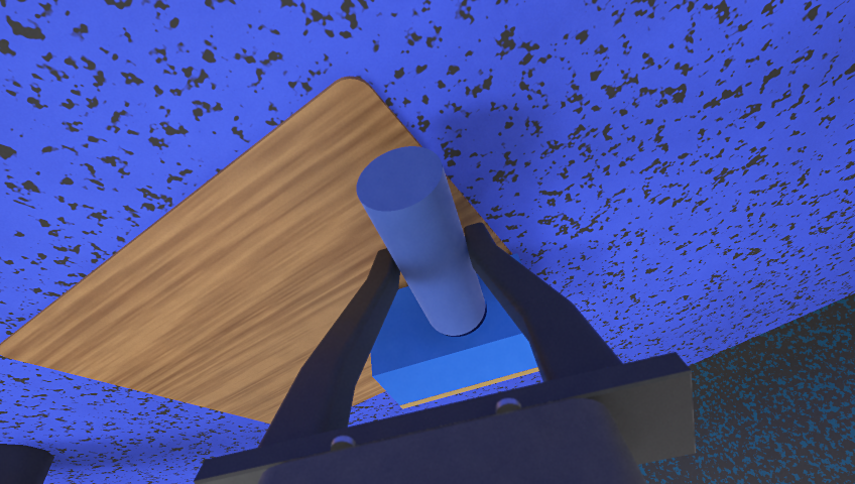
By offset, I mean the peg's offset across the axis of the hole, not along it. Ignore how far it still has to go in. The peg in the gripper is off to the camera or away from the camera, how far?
To the camera, 5.0 mm.
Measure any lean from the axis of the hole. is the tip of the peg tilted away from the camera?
yes
